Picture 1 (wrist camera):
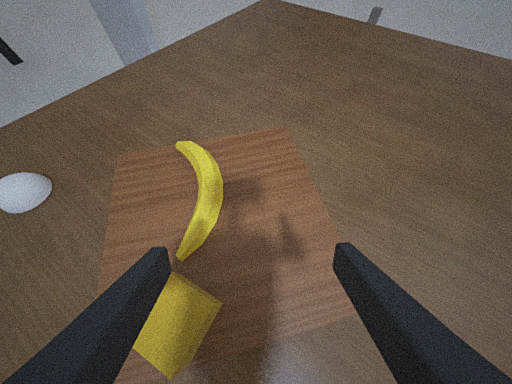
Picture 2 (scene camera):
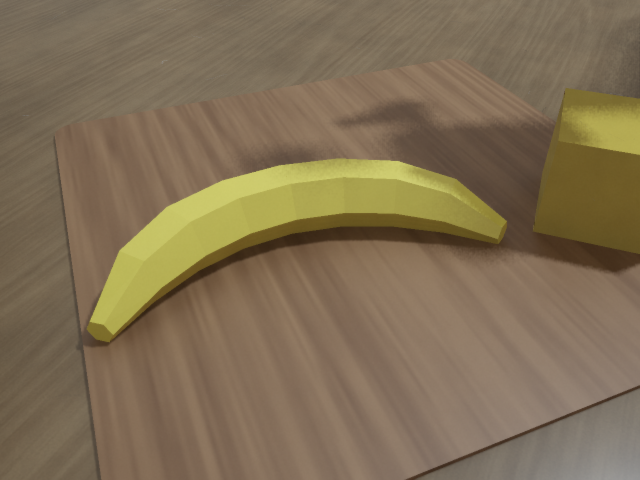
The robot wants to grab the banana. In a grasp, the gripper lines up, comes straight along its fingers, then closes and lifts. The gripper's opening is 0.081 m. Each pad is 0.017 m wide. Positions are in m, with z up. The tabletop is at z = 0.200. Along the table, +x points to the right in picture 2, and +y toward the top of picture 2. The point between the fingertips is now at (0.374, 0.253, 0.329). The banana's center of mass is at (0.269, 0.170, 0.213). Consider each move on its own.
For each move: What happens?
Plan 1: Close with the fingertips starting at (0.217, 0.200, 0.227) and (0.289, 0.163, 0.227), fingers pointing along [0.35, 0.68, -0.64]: It slips out of the fingers as they lift.
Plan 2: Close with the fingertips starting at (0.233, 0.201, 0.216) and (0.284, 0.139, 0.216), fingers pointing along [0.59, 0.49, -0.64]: It's held firmly, and lifts cleanly.
